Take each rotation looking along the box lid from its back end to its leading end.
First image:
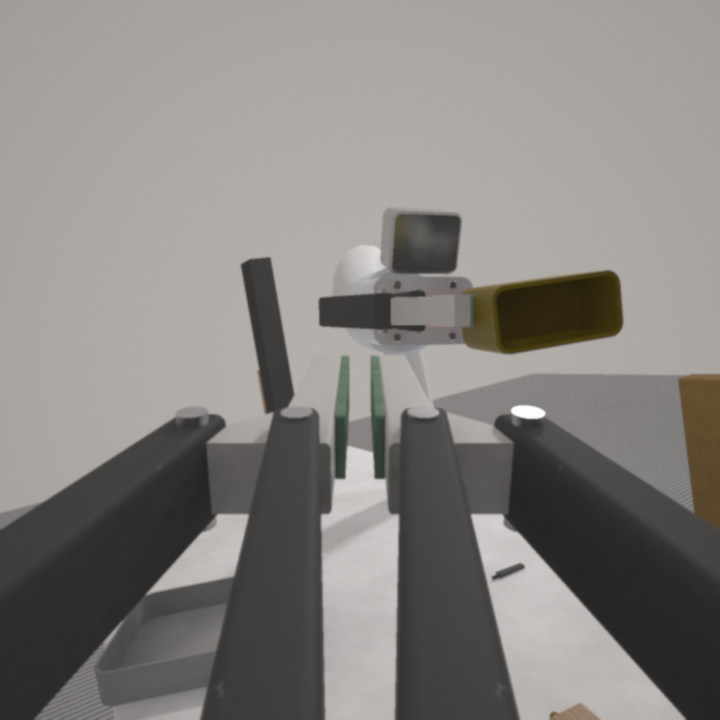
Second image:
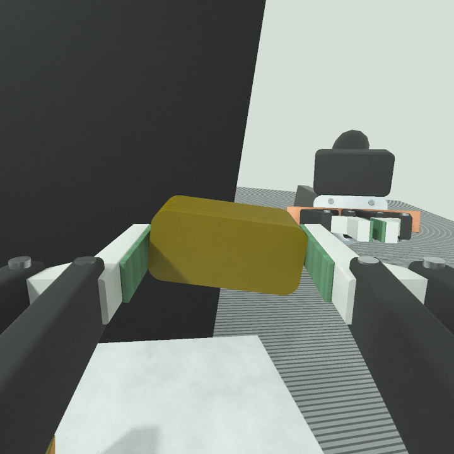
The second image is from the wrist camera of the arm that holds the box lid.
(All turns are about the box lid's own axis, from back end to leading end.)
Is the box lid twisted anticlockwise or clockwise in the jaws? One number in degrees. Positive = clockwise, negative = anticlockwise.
+7.6
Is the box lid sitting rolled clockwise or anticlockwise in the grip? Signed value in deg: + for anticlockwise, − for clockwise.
-7.6
